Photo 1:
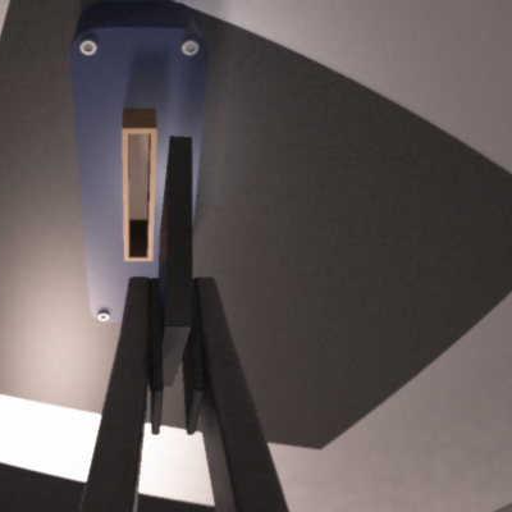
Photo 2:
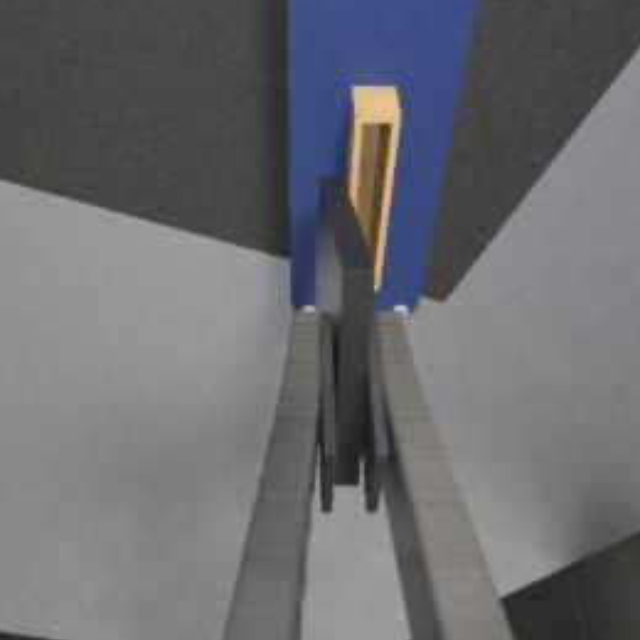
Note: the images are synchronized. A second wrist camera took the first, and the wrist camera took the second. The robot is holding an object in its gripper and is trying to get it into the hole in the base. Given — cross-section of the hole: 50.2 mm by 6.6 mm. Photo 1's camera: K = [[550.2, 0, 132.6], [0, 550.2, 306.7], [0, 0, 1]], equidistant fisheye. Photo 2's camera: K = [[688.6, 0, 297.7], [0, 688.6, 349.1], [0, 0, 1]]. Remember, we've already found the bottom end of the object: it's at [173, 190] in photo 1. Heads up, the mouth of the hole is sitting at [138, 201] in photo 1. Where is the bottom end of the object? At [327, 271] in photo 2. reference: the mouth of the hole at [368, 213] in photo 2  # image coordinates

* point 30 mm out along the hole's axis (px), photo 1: [139, 269]
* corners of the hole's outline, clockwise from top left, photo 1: [127, 133], [151, 133], [147, 257], [128, 257]
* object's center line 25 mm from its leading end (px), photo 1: [172, 267]
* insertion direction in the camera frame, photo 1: [0.00, -0.76, 0.65]
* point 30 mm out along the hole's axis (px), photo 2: [377, 300]
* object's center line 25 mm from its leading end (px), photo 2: [337, 320]
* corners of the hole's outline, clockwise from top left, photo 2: [362, 122], [392, 122], [373, 286], [349, 286]
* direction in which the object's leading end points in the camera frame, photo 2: [-0.05, -0.53, 0.84]
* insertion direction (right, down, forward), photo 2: [0.00, -0.76, 0.65]
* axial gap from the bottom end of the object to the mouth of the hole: 9.0 mm
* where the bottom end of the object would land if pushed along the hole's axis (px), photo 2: [326, 247]
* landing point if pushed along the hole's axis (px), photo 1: [172, 172]
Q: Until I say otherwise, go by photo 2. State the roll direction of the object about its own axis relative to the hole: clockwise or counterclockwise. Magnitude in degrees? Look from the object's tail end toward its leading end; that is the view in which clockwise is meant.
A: 1° clockwise
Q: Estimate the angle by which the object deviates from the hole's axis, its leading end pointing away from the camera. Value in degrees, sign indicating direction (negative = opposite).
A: +17
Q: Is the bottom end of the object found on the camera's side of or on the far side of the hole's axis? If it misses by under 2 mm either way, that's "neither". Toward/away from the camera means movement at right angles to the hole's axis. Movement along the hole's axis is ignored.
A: far side
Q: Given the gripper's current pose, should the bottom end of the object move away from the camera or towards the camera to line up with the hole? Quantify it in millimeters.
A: 10.0 mm towards
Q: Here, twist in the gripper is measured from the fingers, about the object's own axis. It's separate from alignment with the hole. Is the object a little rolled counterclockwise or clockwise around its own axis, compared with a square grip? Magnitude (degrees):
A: 1° clockwise
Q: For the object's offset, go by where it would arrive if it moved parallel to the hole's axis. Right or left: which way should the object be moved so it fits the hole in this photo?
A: right
